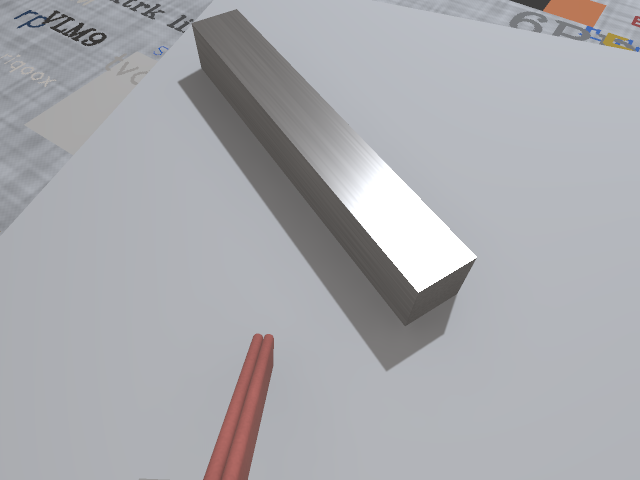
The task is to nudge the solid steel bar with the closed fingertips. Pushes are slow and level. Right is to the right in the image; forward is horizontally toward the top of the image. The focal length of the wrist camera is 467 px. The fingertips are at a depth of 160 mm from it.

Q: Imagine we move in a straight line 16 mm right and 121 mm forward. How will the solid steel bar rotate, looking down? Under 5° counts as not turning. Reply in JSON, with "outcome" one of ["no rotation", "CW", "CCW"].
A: {"outcome": "no rotation"}

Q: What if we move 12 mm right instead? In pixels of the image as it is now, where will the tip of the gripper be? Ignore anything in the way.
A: (297, 351)
